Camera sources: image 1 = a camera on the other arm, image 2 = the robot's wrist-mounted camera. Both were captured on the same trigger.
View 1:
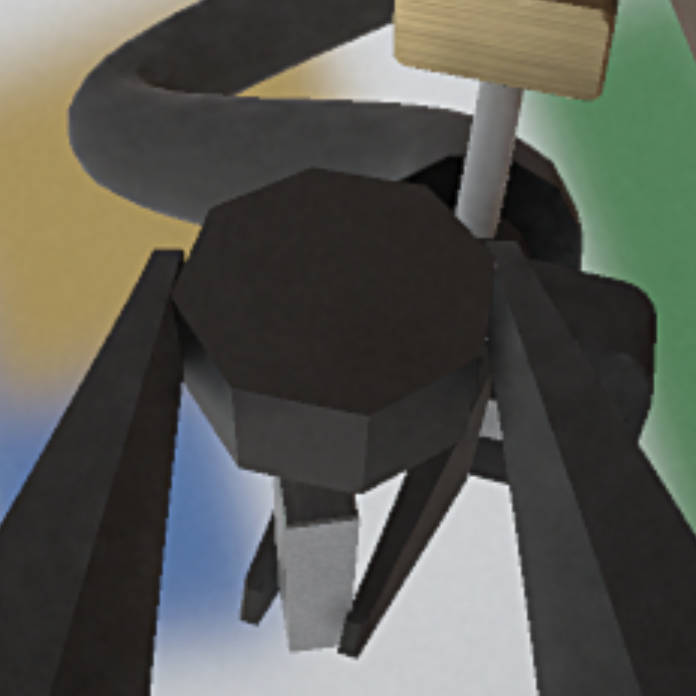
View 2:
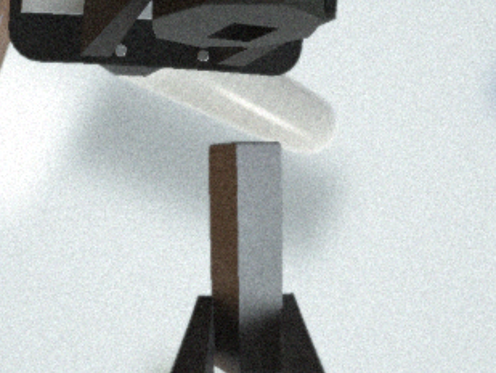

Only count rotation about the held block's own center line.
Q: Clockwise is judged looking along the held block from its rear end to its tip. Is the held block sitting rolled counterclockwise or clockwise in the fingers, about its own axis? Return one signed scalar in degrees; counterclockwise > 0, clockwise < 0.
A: -29
